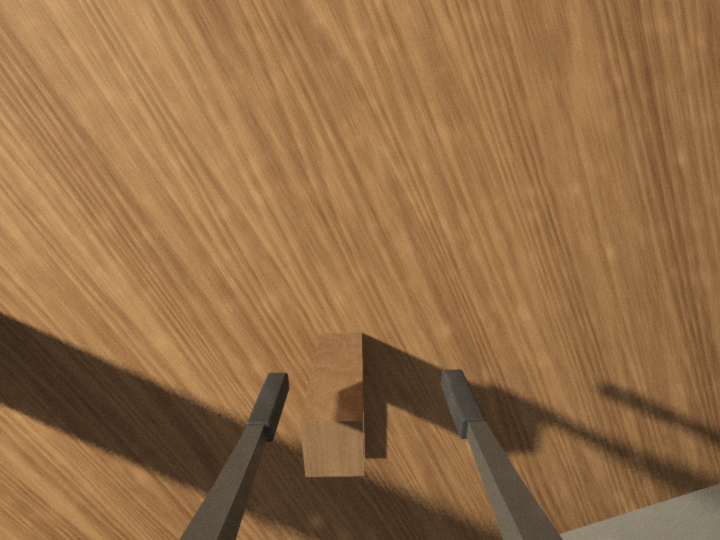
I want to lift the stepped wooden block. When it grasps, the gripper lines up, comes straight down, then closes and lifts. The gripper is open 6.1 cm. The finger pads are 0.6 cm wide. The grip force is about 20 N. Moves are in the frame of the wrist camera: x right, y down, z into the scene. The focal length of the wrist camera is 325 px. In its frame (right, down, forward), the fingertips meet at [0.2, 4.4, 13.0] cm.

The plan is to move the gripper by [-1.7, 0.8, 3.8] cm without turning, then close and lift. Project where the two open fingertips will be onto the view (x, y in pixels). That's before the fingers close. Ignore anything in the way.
[271, 371] and [389, 369]

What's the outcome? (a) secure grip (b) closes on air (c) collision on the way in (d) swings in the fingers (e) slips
a

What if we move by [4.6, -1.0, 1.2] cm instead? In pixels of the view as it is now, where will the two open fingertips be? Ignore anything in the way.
[400, 348] and [540, 346]

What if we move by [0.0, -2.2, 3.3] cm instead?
[303, 314] and [424, 311]

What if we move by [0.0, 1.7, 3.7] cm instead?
[304, 389] and [423, 386]

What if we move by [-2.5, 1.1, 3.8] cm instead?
[257, 376] and [375, 373]

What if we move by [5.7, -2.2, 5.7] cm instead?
[410, 309] and [516, 307]

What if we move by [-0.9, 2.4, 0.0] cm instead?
[267, 439] and [419, 436]

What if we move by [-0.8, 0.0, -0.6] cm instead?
[264, 385] and [423, 383]
